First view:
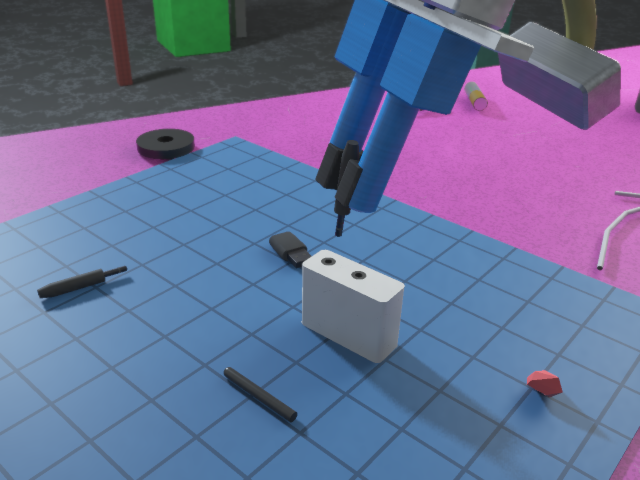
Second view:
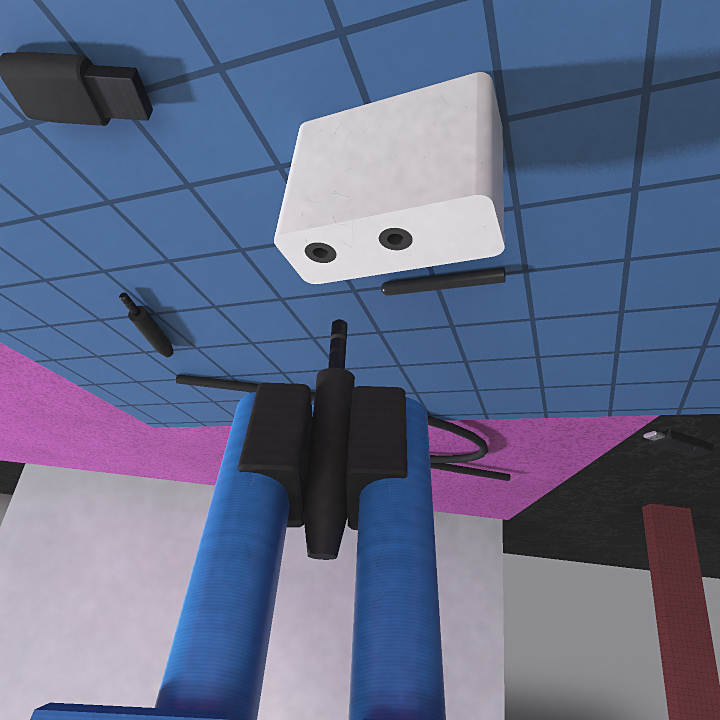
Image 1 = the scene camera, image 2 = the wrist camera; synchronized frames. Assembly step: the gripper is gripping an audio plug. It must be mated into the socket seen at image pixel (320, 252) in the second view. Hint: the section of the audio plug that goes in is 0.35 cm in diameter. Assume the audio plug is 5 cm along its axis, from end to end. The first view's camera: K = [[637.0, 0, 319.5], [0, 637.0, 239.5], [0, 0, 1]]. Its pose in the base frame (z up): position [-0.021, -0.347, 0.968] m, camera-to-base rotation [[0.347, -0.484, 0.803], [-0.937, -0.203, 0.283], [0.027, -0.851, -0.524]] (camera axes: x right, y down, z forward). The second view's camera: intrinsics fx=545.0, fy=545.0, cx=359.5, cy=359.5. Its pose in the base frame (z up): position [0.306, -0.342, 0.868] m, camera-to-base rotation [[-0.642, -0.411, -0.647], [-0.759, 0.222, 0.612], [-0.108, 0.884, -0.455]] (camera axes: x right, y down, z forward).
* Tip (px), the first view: (338, 235)
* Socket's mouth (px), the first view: (328, 261)
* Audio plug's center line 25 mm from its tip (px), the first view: (345, 191)
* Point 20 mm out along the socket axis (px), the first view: (329, 228)
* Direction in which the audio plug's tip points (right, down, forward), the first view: [-0.12, 0.83, 0.54]
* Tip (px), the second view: (339, 322)
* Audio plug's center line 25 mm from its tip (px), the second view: (332, 425)
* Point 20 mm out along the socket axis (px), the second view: (308, 324)
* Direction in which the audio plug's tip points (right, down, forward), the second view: [0.04, -0.86, 0.51]
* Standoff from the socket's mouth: 19.2 mm
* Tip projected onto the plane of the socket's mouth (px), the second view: (349, 253)
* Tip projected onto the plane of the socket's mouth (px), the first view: (336, 268)

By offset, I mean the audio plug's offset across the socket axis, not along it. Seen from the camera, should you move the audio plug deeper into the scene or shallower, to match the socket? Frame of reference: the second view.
Deeper

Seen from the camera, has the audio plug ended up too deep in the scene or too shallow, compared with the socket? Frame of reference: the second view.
Too shallow

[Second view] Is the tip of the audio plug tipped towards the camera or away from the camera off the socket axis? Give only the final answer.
Away

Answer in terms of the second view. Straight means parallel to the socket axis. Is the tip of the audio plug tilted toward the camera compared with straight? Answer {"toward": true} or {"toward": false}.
{"toward": false}

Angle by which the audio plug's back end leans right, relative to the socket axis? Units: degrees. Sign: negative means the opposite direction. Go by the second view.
+3
